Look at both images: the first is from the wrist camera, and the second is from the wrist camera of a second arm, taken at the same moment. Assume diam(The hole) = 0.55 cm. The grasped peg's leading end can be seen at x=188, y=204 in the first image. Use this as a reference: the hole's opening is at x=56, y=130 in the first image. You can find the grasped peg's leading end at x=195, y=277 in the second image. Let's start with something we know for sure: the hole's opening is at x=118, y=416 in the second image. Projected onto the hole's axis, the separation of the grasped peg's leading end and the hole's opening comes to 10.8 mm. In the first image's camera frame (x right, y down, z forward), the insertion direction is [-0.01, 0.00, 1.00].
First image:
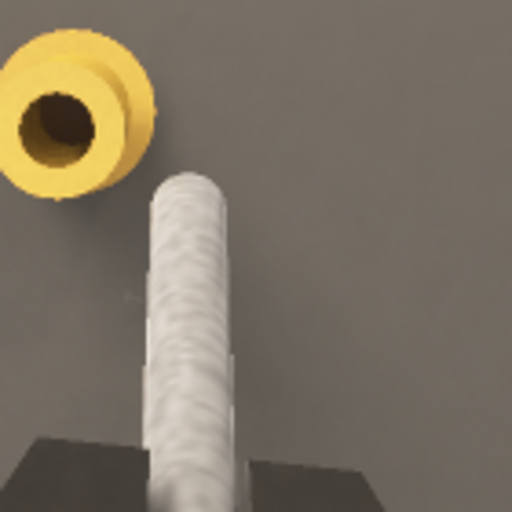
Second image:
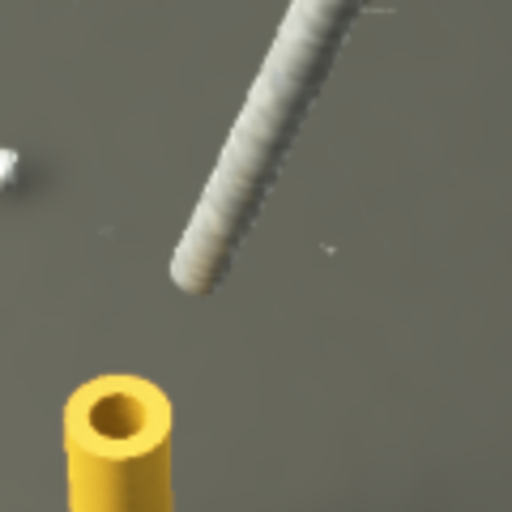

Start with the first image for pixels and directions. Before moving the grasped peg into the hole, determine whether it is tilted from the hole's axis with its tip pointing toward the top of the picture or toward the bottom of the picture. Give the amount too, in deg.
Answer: 17° up
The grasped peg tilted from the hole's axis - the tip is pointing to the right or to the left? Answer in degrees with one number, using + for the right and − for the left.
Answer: +1
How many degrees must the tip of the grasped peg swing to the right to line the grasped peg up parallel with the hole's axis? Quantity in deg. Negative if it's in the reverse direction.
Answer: -1
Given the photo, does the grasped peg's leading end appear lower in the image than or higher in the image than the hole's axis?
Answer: Lower
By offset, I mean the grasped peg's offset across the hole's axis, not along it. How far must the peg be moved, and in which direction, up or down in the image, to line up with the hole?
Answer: 4.6 mm up
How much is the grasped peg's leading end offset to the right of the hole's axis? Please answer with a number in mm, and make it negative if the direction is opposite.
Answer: +9.4
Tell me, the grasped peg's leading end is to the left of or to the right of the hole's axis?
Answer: Right
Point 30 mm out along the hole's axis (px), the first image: x=36, y=154
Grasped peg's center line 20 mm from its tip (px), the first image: x=188, y=323
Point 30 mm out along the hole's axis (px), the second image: x=108, y=190
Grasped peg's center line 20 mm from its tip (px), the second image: x=260, y=142
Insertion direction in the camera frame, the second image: [0.04, 0.49, 0.87]
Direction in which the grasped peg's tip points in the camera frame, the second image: [-0.23, 0.38, 0.89]
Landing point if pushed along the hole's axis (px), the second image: x=194, y=353
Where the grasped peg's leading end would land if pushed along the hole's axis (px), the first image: x=187, y=193
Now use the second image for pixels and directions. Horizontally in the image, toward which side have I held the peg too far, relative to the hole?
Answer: The right.
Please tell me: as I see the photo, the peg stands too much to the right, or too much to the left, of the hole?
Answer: Too much to the right
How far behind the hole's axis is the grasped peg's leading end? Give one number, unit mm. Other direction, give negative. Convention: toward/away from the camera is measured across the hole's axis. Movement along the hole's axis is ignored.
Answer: +7.5
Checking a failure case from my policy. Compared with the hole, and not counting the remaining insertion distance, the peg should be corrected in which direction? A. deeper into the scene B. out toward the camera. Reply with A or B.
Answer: B
